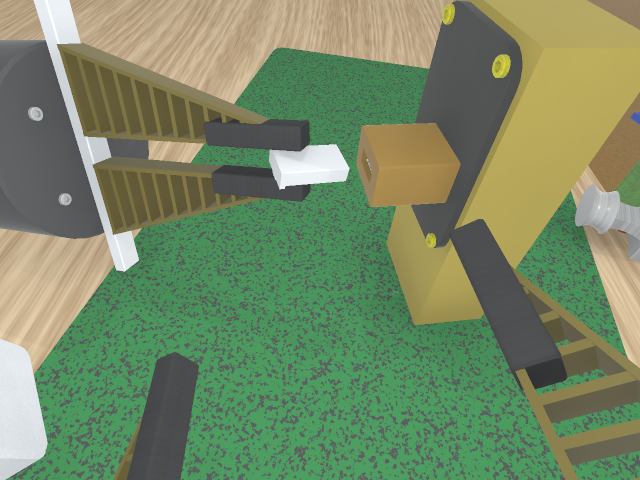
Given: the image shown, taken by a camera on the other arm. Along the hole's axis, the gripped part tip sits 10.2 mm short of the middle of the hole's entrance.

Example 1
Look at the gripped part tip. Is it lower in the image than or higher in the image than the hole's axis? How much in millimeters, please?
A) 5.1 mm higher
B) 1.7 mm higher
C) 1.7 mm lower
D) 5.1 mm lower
B
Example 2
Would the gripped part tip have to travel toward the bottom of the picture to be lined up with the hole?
Yes
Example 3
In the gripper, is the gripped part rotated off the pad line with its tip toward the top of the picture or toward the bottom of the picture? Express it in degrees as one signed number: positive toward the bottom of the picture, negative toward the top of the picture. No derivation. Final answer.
3
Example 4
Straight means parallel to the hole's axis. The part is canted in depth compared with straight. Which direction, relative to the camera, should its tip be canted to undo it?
Toward the camera
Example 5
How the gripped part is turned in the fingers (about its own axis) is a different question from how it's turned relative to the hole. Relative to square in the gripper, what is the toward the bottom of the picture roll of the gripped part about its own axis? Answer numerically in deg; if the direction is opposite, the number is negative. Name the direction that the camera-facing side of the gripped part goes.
23
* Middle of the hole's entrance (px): [366, 165]
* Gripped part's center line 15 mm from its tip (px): [304, 164]
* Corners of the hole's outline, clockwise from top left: [363, 147], [372, 171], [369, 185], [361, 161]
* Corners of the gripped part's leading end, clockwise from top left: [336, 143], [350, 168], [346, 181], [333, 157]
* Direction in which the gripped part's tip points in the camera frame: [0.93, -0.13, 0.33]
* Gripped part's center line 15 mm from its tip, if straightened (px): [302, 164]
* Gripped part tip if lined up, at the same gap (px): [341, 167]
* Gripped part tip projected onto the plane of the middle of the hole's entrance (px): [366, 161]
